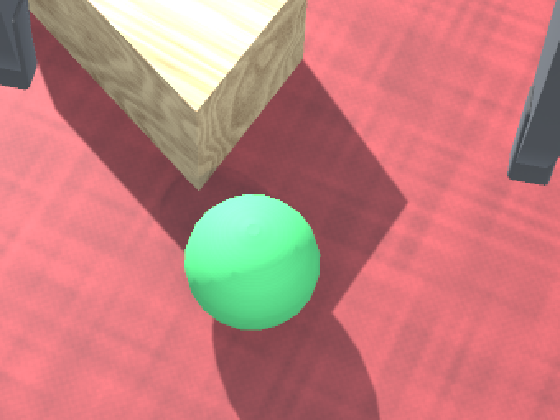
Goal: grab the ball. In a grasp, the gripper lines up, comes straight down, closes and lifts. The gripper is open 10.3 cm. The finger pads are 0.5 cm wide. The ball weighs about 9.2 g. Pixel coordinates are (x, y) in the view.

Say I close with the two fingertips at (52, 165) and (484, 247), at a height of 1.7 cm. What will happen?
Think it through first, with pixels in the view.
Way in: clear.
The fingers overlap it by 0.8 cm from their tips.
They meet a corner or a slope.
That's too steep for friction to hold.
Answer: It slips out as the fingers close.
